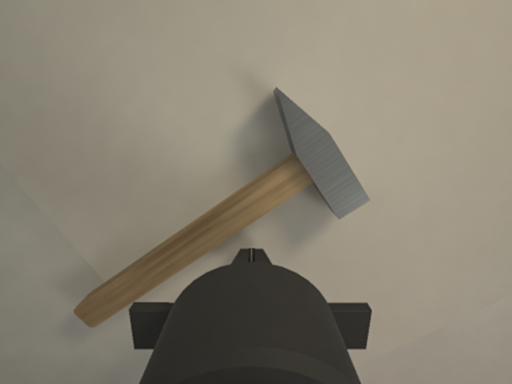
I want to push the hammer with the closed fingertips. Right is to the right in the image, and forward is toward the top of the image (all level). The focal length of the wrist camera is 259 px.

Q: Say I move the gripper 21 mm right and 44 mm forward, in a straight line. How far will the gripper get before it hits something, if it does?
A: About 22 mm

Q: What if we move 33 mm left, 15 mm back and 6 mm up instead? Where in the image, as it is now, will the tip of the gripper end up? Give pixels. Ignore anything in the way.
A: (203, 281)

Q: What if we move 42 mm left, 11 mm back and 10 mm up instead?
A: (187, 279)

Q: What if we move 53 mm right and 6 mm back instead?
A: (328, 264)

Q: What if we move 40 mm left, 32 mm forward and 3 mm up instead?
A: (187, 214)
